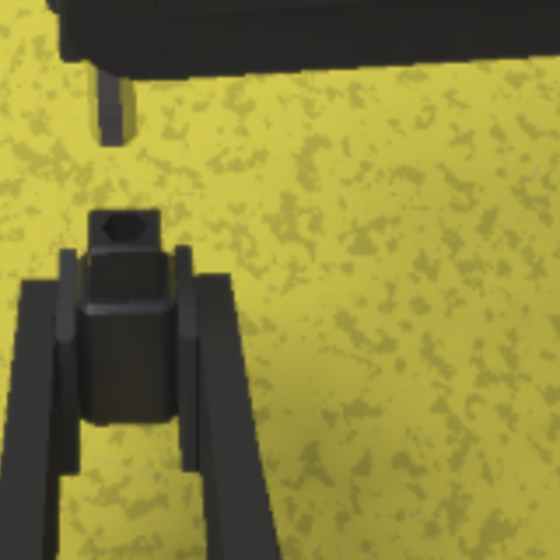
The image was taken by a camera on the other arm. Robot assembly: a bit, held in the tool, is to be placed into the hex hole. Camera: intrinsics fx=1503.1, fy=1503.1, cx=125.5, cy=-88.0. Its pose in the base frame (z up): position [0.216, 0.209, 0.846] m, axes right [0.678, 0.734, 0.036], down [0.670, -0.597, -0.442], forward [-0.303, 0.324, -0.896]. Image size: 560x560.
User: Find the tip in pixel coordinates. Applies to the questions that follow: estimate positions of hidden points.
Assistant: (114, 138)
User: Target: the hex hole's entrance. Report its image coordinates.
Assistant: (124, 227)
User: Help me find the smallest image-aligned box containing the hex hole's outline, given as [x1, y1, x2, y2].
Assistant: [102, 213, 147, 240]
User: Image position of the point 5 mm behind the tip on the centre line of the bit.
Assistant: (111, 93)
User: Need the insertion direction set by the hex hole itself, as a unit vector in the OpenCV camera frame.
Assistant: [0.02, 0.88, 0.47]
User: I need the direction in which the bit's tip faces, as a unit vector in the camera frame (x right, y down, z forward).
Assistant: [0.04, 0.92, 0.39]
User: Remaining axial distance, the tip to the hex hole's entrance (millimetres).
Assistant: 14.4 mm
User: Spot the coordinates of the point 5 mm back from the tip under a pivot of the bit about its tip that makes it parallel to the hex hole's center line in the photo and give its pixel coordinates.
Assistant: (112, 95)
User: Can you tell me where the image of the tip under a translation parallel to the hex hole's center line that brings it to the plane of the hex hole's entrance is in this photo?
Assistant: (117, 252)
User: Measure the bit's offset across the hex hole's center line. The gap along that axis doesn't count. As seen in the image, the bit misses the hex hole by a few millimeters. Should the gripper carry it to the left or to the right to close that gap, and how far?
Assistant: To the right, 0.8 mm
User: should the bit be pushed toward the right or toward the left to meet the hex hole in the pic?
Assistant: toward the right
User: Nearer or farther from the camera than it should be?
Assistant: nearer
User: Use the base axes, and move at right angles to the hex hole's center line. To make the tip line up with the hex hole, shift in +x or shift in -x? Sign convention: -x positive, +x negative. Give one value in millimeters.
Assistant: 1.9
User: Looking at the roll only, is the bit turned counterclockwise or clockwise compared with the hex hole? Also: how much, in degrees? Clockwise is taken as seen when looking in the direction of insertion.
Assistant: Unclear from this view: probably between 30.0 deg clockwise and 1.0 deg clockwise. A closer look or another angle would help.
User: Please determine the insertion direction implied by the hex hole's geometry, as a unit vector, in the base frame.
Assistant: [0.46, -0.36, -0.81]
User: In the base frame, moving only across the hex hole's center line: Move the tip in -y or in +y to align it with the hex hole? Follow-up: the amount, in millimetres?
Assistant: 2.8 mm +y
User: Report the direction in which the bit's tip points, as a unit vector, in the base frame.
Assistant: [0.53, -0.39, -0.75]
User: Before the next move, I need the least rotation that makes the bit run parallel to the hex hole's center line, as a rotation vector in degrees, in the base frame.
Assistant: [2, 4, -1]
